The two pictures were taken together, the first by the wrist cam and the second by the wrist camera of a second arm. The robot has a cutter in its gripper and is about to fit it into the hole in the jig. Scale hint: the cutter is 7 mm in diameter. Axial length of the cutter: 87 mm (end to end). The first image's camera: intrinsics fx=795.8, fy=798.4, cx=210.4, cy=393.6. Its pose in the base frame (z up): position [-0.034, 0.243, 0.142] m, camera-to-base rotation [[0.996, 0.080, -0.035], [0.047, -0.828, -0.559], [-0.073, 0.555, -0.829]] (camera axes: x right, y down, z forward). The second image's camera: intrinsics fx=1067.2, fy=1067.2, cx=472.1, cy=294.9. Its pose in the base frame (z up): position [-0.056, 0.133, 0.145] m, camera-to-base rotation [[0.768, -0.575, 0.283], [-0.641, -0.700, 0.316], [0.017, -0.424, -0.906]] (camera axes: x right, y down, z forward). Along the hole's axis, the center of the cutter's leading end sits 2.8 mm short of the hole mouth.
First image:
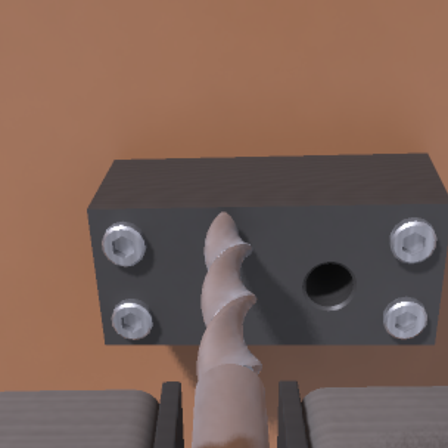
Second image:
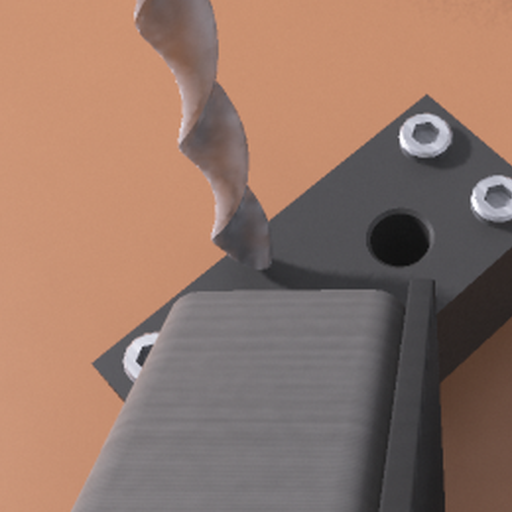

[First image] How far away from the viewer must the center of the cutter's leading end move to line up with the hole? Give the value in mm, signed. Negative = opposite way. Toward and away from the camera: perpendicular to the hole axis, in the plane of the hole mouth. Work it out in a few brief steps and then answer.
The first image: leading end at (228,233), hole at (329,286)
The second image: leading end at (247,253), hole at (400,237)
Let g be the gap along the axis, d the offset away from the first image's camera, and s the offset to the right in the first image
s ≈ -15.8 mm
In the first image it looks -10.0 mm out along the axis: 0.44 g + 0.89 d + 0.12 s = -10.0
In the second image it looks -0.3 mm out along the axis: 0.47 g - 0.69 d + 0.55 s = -0.3
Solving: g = 2.6 mm, d = -10.4 mm
So: +10.4
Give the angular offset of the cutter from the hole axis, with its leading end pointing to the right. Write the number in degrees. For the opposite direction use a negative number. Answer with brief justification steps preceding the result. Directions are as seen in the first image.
Leading end at (228,233)
50 mm back along its center line: (230,403)
If it were straight, that would be at (200,427)
The difference has a component of 30.5 px to the right
At about 10.02 px/mm, that's 30.5 / 10.02 = 3.0 mm
Its tail end leans asin(3.0 / 50) = 3° that way, so its leading end points to the left
So: -3
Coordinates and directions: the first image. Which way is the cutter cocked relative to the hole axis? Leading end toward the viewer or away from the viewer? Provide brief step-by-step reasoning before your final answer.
Leading end at (228,233)
50 mm back along its center line: (230,403)
If it were straight, that would be at (200,427)
The difference has a component of 22.9 px toward the viewer
At about 8.25 px/mm, that's 22.9 / 8.25 = 2.8 mm
Its tail end leans asin(2.8 / 50) = 3° that way, so its leading end points away from the viewer
So: Away
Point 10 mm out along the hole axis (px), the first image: (332,316)
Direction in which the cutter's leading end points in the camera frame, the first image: [0.02, -0.51, 0.86]
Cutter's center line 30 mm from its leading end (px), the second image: (197,92)
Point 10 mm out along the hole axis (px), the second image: (396,198)
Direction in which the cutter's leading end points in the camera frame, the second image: [-0.02, 0.50, 0.87]
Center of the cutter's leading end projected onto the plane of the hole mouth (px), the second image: (250,264)
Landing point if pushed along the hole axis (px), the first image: (229,226)
